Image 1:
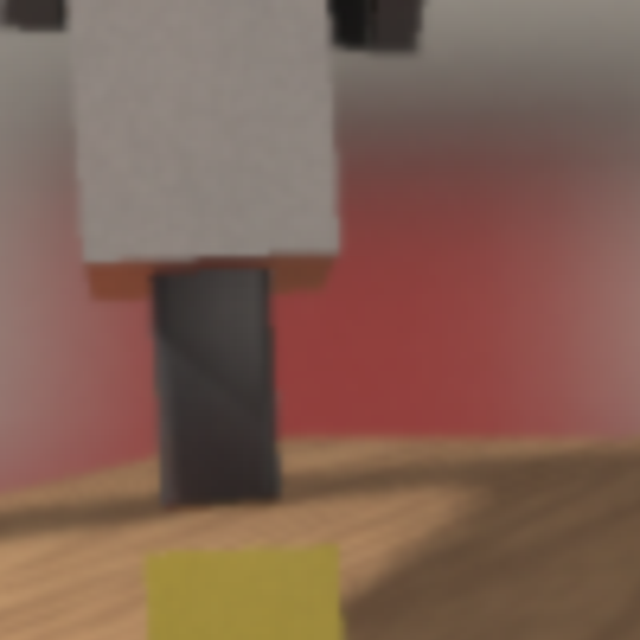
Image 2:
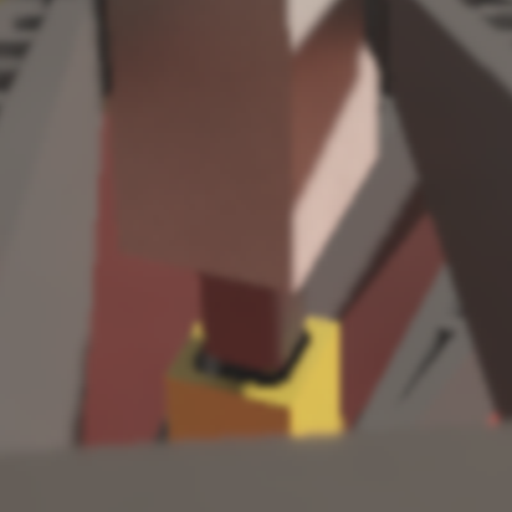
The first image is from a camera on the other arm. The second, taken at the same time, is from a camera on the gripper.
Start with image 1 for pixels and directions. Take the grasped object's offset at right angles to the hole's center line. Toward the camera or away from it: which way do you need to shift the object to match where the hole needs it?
Toward
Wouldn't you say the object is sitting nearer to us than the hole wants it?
No
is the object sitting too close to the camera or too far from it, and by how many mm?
too far from the camera, 1.8 mm
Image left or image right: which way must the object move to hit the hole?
Image right
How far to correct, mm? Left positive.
-1.0 mm
